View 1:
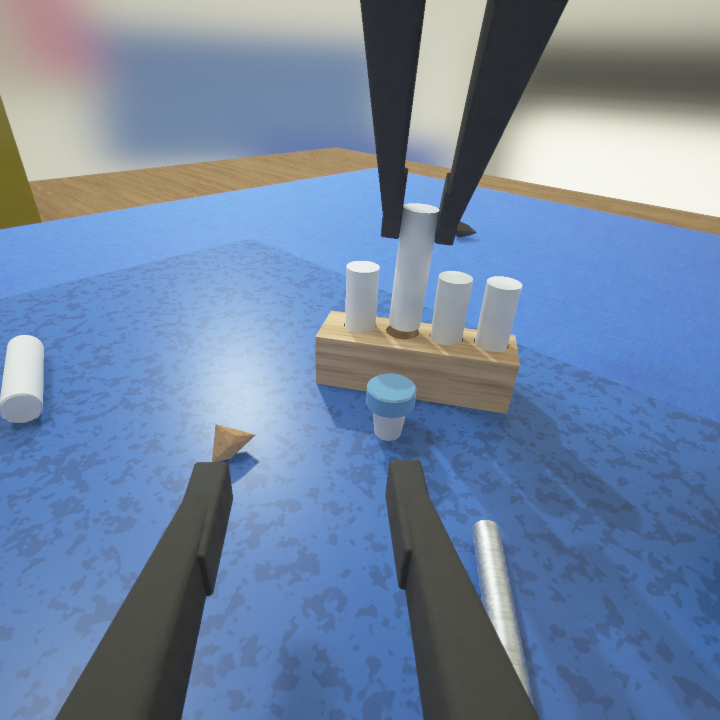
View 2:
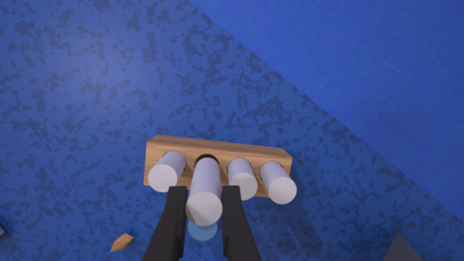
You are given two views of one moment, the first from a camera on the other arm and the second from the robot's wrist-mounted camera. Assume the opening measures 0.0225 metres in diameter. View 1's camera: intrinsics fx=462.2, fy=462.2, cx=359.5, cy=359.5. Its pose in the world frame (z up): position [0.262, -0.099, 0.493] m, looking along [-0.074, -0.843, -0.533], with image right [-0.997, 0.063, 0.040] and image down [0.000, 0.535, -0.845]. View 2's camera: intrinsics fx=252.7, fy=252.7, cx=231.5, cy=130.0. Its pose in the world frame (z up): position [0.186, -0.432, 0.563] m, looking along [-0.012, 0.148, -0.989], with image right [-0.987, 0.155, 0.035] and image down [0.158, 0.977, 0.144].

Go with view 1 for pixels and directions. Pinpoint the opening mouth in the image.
(402, 331)
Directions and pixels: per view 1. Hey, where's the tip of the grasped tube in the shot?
(404, 325)
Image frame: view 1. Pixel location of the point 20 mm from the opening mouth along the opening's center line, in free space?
(405, 304)
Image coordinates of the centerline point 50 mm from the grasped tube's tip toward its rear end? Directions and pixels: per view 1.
(414, 252)
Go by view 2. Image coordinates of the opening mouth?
(206, 166)
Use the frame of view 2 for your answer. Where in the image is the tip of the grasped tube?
(207, 169)
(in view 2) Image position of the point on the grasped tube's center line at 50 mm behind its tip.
(205, 191)
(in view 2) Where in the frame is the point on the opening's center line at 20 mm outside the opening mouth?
(205, 172)
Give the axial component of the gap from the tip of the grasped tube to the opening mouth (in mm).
5.3 mm
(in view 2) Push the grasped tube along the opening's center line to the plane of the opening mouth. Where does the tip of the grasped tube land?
(207, 167)
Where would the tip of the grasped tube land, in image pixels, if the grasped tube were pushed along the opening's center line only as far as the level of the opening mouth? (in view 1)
(403, 331)
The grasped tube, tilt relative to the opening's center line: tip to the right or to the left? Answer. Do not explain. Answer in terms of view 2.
left
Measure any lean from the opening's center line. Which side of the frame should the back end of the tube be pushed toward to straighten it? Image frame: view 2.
Left
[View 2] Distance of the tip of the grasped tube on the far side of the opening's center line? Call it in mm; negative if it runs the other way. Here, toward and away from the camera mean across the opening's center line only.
+1.0
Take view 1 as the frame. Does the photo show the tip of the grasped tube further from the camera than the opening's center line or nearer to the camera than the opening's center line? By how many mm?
nearer, 1.2 mm
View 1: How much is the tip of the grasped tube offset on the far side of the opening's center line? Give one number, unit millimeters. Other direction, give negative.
-1.2
